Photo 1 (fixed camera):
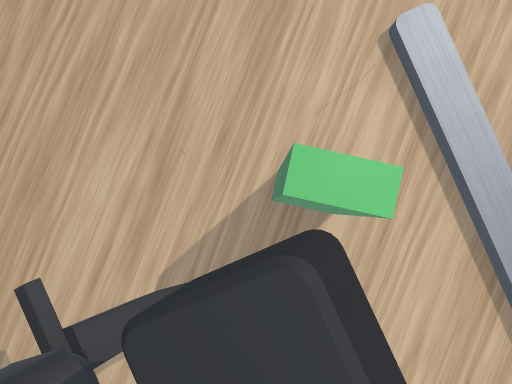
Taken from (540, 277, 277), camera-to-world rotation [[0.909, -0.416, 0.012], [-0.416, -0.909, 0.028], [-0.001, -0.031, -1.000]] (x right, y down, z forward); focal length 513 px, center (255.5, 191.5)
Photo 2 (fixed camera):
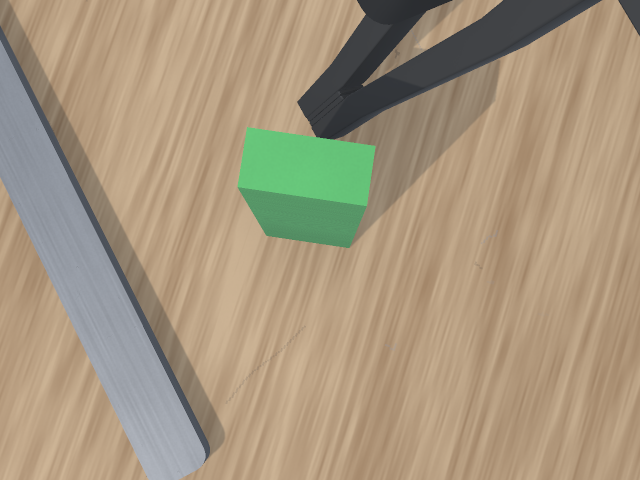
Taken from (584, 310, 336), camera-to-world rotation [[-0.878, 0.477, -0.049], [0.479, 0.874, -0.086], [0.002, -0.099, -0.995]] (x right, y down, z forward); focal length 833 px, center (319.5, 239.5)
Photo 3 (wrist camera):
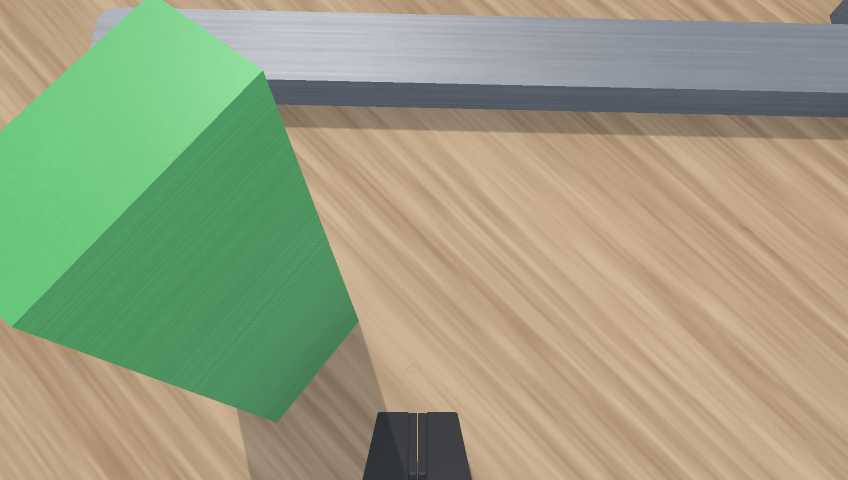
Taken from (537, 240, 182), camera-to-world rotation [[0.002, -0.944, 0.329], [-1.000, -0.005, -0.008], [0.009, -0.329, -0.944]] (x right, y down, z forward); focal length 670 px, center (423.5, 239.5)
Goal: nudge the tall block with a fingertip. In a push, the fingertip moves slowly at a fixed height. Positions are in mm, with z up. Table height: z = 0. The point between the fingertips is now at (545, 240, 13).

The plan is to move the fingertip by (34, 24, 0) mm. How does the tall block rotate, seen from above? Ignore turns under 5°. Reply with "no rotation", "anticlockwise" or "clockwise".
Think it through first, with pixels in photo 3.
The push goes from (417, 437) to (324, 299).
In photo 3, it goes mostly up.
The center of mass is at (240, 296). Projected to the push's height, it's at (287, 344).
The push's line passes right of the center of mass.
Pushing up, right of the center of mass, turns it counterclockwise.
Answer: anticlockwise

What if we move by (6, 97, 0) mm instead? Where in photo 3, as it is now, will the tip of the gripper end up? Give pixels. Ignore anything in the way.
(21, 411)
